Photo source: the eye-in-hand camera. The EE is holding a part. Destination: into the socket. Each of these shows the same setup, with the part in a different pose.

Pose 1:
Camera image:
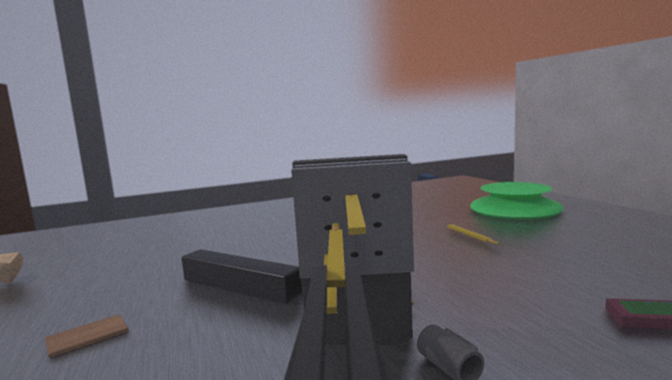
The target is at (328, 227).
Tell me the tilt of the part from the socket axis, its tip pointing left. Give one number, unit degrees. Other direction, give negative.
0

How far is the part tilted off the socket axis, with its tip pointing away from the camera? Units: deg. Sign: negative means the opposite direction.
0
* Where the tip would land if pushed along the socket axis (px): (335, 224)

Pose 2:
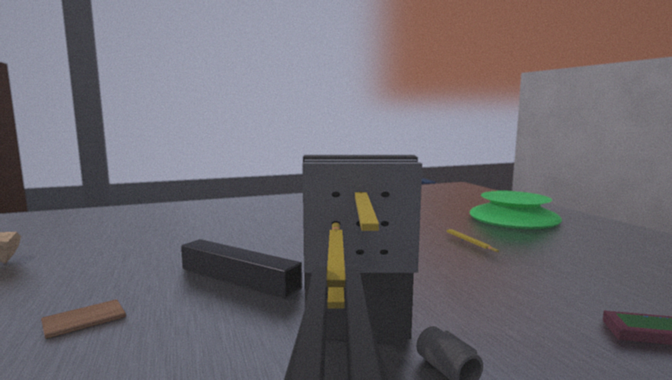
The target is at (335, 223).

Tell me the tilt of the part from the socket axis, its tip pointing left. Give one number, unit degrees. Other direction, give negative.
0

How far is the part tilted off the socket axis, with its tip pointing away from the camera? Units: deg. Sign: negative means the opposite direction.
0
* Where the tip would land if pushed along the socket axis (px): (335, 223)

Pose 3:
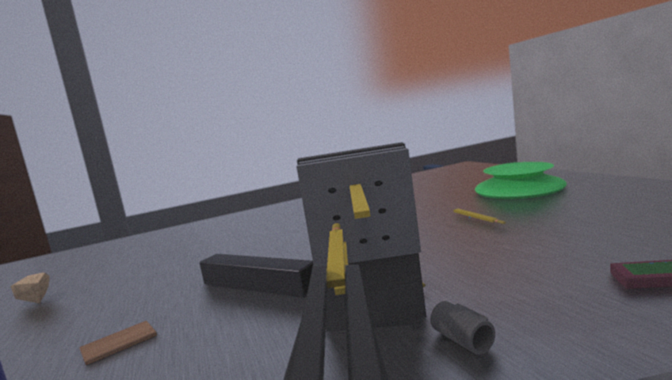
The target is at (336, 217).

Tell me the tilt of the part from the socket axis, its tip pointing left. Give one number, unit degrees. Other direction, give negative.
0

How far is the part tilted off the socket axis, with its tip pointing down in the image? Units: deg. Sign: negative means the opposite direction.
0
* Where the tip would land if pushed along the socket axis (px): (336, 218)

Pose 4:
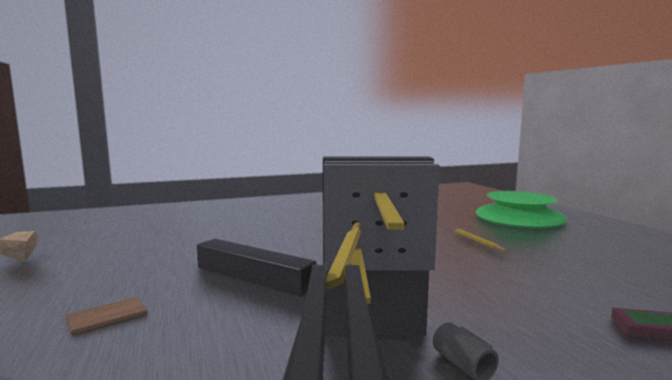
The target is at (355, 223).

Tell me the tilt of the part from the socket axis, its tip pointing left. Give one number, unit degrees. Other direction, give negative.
-9
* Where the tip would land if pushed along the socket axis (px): (356, 219)

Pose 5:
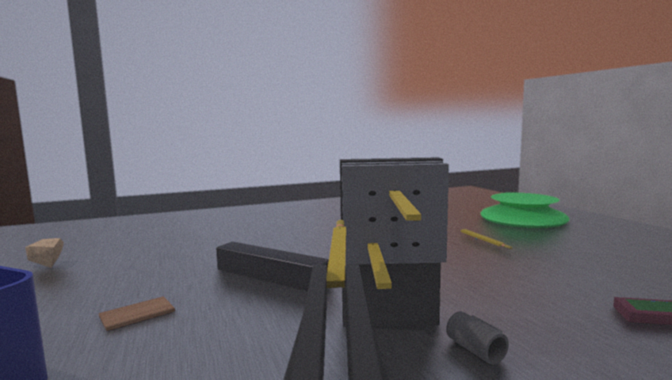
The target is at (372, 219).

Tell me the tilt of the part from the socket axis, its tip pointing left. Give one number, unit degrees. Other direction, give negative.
-2

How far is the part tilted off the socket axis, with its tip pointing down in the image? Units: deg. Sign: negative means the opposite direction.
-3
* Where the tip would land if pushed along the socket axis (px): (339, 210)

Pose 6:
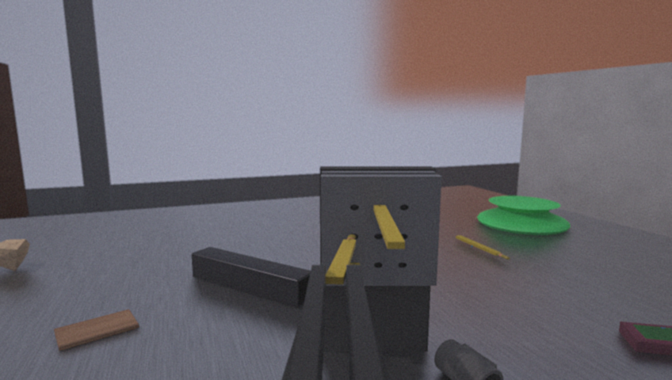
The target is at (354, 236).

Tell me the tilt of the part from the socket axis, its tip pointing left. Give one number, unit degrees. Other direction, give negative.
-6

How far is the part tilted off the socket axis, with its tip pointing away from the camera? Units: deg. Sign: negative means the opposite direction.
+6
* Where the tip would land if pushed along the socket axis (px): (351, 236)

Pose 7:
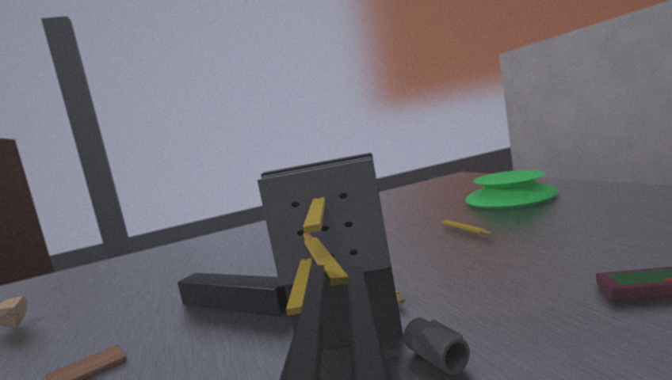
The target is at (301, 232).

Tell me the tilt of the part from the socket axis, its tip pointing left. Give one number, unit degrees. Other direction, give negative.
+12

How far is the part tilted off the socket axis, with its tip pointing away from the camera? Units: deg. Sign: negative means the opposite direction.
+6
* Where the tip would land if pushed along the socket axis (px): (307, 231)

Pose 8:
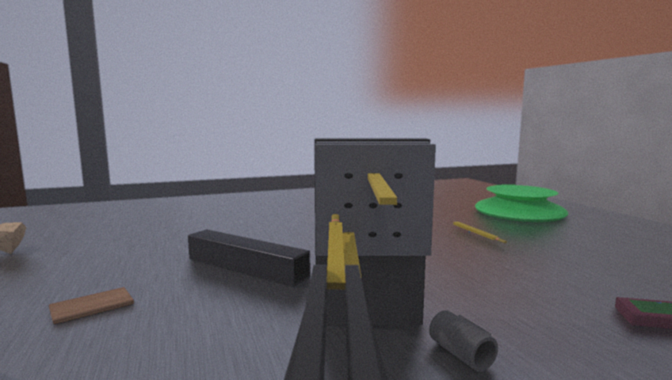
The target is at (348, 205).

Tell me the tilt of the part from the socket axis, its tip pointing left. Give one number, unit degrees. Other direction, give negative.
0

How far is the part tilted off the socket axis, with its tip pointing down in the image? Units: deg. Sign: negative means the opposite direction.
-5
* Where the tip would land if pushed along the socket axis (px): (335, 214)
